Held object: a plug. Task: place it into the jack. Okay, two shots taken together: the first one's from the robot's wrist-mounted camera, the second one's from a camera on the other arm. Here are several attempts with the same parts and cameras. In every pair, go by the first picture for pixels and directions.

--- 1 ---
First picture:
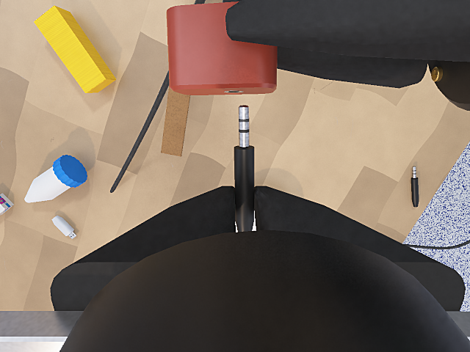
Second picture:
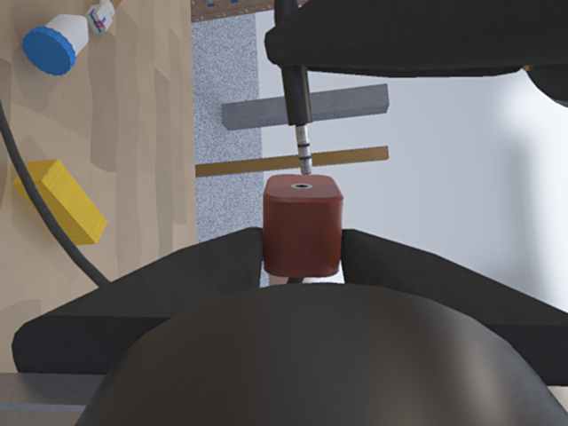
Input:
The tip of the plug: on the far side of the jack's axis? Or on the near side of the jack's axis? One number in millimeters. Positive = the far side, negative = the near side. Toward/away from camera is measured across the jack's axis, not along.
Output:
-1.7

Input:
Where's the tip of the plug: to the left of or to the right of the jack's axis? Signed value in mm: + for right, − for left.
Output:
+3.3

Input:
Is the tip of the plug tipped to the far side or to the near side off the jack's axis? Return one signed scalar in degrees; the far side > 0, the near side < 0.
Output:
-9
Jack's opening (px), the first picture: (233, 91)
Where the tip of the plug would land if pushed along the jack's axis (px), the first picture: (243, 91)
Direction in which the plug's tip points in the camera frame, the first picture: [-0.02, -0.95, -0.31]
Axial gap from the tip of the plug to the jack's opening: 4.5 mm

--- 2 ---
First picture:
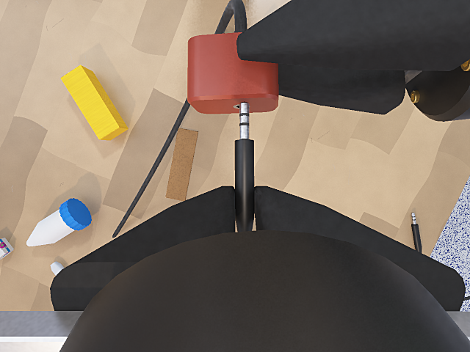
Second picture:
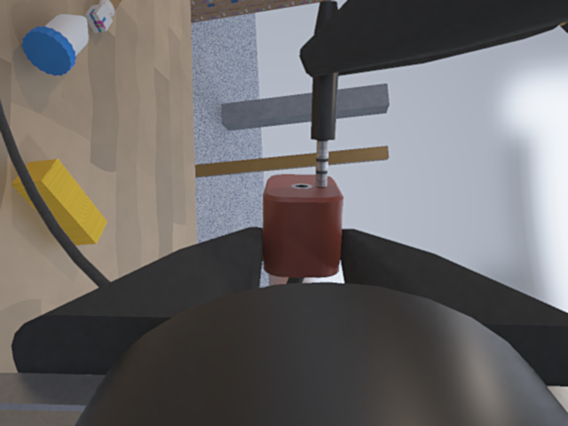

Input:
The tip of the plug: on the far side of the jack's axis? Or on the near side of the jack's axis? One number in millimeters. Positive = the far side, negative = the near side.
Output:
-5.7

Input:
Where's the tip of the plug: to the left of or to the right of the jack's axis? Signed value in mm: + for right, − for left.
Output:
+1.0

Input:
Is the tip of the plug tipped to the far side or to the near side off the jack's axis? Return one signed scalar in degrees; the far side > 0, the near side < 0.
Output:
0
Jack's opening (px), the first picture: (241, 106)
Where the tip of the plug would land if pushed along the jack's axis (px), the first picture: (244, 102)
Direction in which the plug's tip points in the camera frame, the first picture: [0.00, -1.00, 0.05]
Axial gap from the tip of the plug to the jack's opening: 0.1 mm
